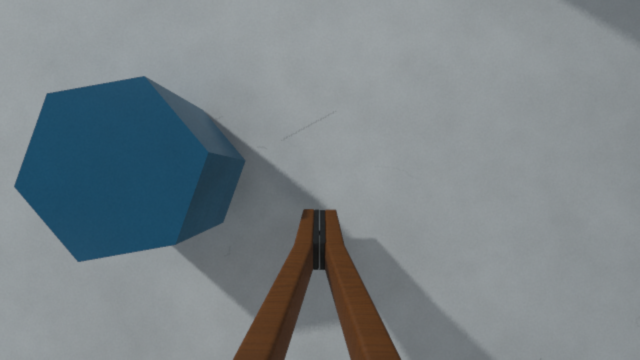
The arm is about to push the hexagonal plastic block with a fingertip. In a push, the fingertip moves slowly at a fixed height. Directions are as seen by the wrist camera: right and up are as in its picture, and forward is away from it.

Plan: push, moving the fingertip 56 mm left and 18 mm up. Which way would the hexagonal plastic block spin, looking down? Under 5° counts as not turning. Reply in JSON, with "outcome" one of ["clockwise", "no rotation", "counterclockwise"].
{"outcome": "no rotation"}

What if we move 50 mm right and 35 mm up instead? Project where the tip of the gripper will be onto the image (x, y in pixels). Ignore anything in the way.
(429, 145)

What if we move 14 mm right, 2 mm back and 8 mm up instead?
(352, 205)
